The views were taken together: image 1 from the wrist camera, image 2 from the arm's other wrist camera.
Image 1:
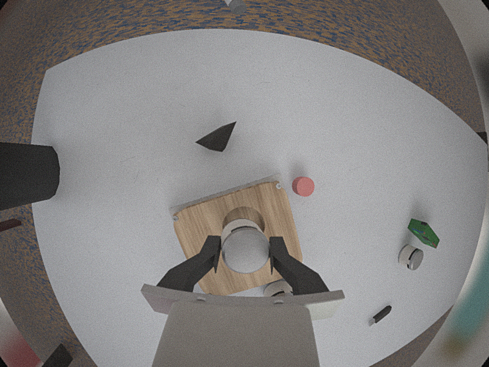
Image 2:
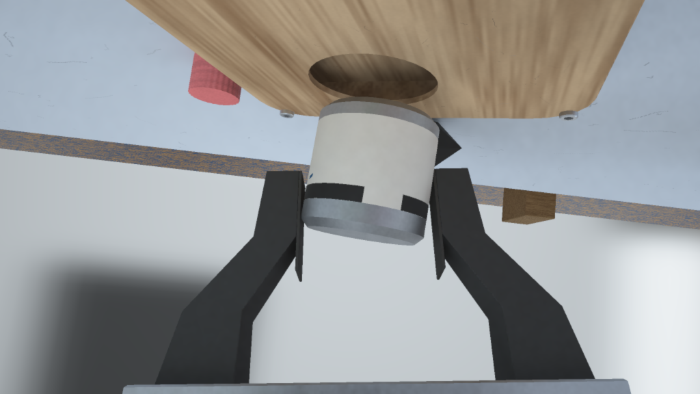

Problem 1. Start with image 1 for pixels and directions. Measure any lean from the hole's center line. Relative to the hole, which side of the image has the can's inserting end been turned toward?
Left
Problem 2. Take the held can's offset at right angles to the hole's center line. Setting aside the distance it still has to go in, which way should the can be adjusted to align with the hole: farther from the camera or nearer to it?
Nearer
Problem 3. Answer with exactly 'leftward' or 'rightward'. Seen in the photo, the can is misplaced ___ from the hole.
leftward
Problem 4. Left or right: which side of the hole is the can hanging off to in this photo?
left
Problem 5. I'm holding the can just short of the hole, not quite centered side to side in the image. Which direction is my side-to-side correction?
Rightward.
